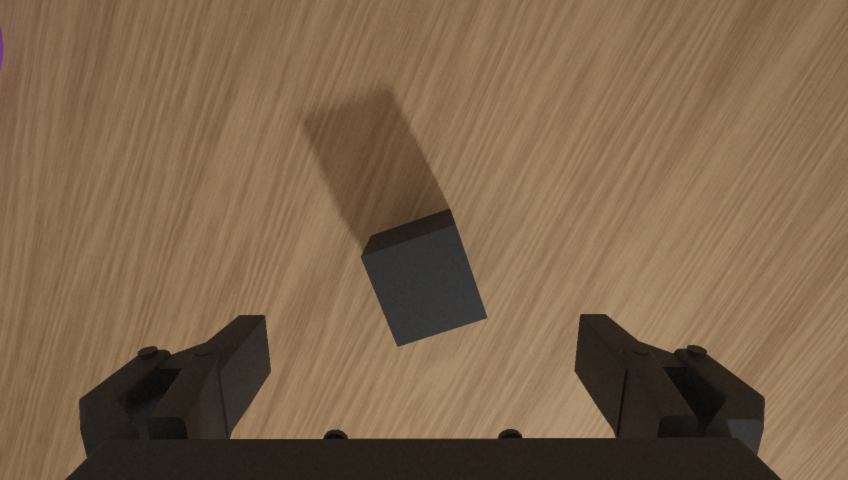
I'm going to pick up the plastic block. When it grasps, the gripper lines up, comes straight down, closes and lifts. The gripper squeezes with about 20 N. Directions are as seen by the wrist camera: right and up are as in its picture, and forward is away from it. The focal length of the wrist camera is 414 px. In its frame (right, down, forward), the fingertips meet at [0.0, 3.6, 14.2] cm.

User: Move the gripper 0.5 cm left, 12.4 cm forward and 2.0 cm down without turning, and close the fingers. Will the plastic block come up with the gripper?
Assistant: No.

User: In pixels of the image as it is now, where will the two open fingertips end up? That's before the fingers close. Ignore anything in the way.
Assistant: [333, 327] and [498, 327]

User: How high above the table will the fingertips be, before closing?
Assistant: 1.2 cm

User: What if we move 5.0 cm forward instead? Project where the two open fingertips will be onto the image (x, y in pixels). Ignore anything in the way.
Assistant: [308, 317] and [537, 316]

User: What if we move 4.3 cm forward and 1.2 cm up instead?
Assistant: [304, 294] and [541, 293]

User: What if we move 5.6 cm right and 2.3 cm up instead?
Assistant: [432, 276] and [740, 275]

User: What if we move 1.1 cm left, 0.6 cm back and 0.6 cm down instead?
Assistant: [226, 368] and [549, 367]

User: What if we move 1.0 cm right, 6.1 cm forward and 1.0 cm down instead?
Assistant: [335, 334] and [552, 333]

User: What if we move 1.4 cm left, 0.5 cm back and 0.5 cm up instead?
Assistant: [219, 331] and [539, 331]

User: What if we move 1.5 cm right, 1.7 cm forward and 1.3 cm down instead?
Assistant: [325, 365] and [600, 365]

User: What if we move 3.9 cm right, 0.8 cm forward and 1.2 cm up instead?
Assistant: [385, 306] and [678, 305]
